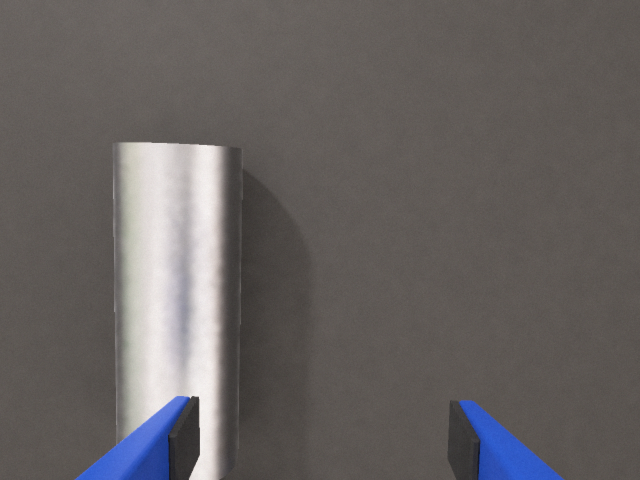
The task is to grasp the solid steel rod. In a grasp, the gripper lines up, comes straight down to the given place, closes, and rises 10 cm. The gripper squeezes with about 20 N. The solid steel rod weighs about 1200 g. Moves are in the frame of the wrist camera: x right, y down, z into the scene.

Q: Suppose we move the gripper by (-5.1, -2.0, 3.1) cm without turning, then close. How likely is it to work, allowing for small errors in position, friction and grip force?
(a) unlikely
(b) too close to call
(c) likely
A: a

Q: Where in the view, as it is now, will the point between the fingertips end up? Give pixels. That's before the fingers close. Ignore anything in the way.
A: (160, 327)
